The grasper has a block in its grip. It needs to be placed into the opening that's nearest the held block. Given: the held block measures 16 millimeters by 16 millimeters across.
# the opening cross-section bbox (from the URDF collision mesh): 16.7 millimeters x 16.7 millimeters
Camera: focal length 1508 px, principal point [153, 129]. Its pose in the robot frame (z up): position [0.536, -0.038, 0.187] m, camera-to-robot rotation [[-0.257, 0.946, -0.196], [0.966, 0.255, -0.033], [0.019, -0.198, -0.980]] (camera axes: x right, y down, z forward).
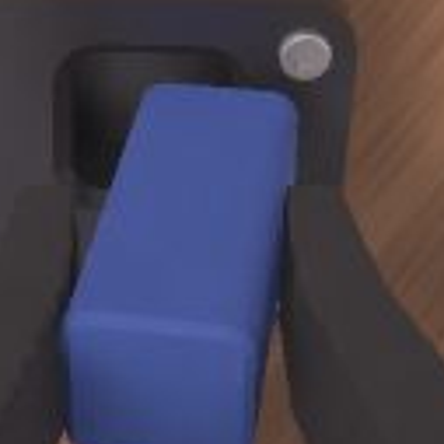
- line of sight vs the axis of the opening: 31°

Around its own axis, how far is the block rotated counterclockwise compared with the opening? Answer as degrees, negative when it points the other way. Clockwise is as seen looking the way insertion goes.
2
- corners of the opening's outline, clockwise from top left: [70, 59], [234, 63], [225, 200], [70, 196]
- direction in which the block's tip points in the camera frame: [0.17, -0.52, 0.84]
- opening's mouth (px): [150, 131]

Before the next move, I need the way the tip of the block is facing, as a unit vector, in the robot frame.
[-0.70, 0.00, -0.72]
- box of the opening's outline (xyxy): [70, 59, 234, 200]
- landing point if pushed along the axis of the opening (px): [218, 136]
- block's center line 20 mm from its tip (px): [190, 264]

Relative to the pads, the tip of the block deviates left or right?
right
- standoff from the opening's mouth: 3 mm

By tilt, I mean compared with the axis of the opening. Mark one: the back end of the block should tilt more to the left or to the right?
right
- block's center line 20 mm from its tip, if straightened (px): [226, 262]

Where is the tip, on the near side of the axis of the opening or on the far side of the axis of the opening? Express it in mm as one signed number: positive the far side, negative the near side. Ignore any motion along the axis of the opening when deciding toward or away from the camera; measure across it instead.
1
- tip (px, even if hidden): [219, 149]
